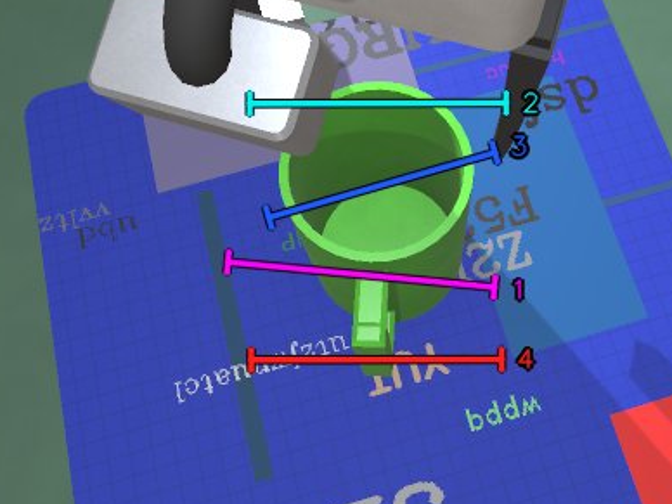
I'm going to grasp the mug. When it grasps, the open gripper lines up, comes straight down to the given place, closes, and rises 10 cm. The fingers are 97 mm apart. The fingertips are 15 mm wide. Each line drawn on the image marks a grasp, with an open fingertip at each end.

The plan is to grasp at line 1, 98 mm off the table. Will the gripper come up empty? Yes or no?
Yes
